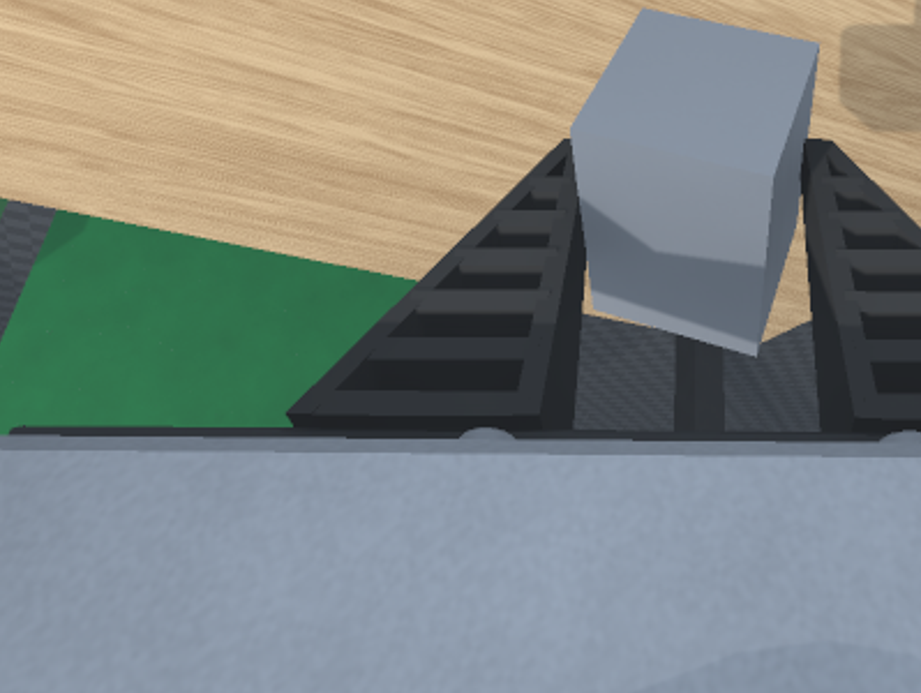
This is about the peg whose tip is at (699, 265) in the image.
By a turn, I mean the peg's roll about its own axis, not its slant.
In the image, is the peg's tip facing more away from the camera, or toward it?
Away

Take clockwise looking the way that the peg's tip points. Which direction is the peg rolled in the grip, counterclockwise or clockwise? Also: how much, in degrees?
Clockwise, 17.8 deg

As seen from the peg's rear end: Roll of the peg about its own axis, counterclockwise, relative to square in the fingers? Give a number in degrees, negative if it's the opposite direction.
-17.8

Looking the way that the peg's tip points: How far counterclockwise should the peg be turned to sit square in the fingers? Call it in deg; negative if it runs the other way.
17.8
